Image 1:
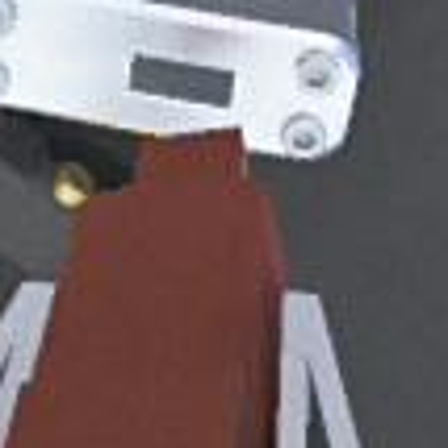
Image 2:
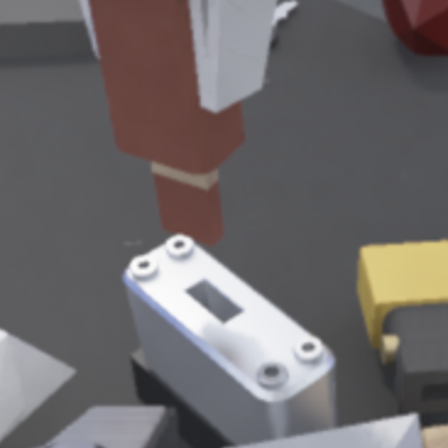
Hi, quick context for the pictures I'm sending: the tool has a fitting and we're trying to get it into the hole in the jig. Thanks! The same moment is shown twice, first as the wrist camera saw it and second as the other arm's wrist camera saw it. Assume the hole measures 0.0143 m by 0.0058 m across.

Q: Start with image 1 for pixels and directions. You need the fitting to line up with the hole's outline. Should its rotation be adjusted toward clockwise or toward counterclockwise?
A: It should be adjusted toward clockwise.
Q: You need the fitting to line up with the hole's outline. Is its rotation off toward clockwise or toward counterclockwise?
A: It's off toward counterclockwise.
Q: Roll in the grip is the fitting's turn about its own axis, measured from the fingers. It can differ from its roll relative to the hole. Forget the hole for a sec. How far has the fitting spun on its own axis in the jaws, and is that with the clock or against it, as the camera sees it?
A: 10.6 degrees against the clock
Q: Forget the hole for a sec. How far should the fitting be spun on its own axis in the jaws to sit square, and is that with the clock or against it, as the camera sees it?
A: 10.6 degrees with the clock
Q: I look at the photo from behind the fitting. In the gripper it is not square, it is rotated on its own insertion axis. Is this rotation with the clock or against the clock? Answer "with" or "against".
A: against
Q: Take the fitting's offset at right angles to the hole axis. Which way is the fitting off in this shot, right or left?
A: It's off to the right.
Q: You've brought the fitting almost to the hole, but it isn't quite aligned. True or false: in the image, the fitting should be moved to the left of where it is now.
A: True
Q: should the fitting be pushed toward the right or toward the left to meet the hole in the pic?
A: toward the left
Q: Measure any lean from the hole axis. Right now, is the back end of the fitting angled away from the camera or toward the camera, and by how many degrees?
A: Away from the camera, 2.6 degrees
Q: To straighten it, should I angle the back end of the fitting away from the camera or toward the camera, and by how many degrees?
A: Toward the camera, 2.6 degrees
